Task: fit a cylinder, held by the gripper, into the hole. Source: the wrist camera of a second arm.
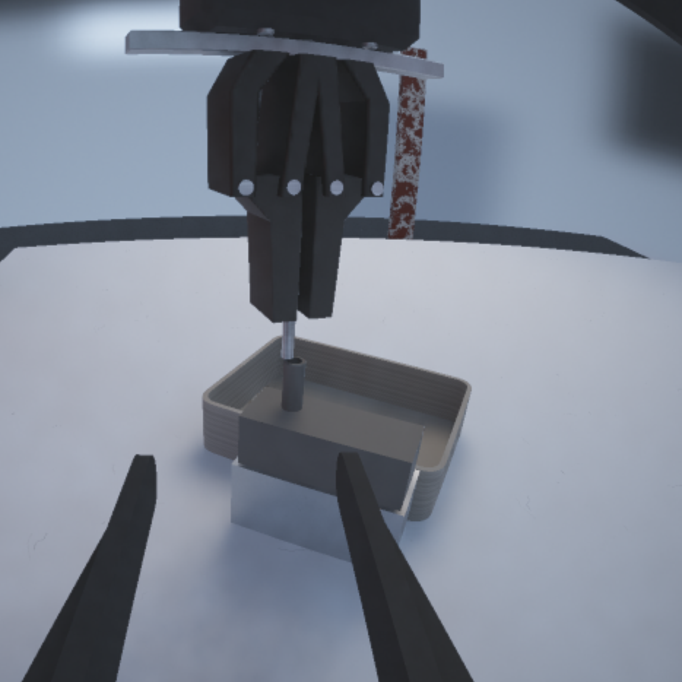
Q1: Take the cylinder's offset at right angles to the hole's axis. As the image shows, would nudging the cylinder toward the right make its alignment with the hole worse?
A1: No

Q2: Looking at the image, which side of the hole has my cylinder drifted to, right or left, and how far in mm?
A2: Left, 2.9 mm
